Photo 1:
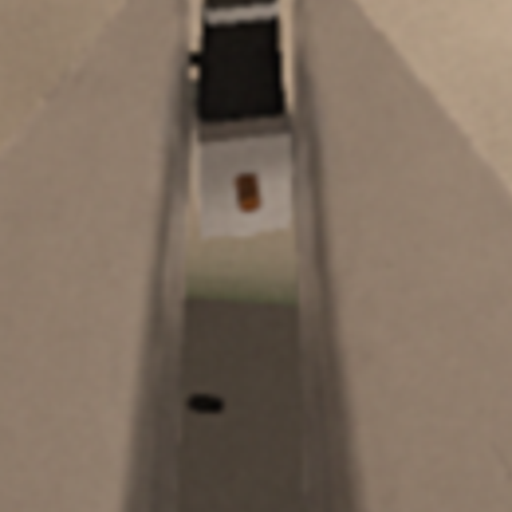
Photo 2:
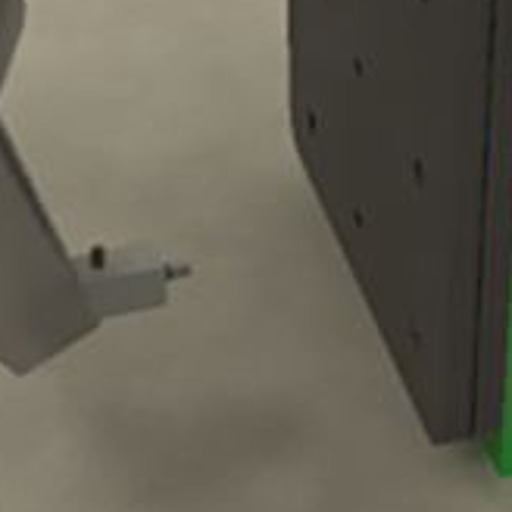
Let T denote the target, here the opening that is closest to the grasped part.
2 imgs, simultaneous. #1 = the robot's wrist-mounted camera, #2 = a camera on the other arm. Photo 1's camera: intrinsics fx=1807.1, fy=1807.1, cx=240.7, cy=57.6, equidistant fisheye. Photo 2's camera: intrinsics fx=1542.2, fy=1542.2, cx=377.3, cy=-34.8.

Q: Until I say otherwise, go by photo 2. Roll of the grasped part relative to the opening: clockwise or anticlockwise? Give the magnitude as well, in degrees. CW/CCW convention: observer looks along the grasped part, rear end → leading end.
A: Can't tell exactly from this view: somewhere between 2° anticlockwise and 32° anticlockwise. A closer look or another angle would help.
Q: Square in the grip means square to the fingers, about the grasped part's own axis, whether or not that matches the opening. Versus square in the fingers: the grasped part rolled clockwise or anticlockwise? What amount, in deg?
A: Unclear from this view: probably between 10° clockwise and 20° anticlockwise. I'd look again from closer, or from another side.
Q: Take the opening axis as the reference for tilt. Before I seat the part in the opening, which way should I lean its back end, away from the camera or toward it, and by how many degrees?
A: Away from the camera, by 10 degrees.
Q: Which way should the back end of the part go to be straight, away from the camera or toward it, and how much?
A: Away from the camera, 10 degrees.
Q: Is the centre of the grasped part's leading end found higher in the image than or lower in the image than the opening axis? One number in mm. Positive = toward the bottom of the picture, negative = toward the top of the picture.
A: 2.3
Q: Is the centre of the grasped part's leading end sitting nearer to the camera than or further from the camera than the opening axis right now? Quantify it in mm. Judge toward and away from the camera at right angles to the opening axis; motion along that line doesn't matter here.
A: 1.7 mm further
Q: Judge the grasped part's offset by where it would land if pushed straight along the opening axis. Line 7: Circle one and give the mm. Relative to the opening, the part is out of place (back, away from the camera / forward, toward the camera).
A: Back, away from the camera, 1.7 mm
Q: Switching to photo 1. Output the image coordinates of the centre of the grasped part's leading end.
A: (241, 228)
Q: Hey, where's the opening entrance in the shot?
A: (205, 403)
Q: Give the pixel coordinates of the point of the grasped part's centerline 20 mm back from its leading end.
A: (240, 107)
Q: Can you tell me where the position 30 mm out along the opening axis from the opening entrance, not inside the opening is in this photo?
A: (247, 234)
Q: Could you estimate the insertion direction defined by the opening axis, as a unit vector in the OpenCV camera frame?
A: [-0.14, 0.66, 0.74]
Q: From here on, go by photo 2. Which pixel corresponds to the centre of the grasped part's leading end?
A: (187, 267)
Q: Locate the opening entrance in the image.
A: (358, 219)
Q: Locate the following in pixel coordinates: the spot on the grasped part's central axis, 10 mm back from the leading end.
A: (123, 280)
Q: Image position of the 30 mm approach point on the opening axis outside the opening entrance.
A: (166, 255)
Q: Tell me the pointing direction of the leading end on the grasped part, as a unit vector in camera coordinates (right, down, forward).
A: [0.89, -0.11, 0.43]
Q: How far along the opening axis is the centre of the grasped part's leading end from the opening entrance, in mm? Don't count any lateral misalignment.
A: 27.0 mm
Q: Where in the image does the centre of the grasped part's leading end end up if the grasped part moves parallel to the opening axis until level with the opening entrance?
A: (358, 234)
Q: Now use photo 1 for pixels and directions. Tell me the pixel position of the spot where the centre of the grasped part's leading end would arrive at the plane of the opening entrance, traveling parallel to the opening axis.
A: (203, 380)
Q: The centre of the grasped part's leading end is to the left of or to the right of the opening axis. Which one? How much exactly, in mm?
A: 0.8 mm left
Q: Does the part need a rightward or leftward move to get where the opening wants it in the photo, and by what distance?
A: Rightward, 0.8 mm
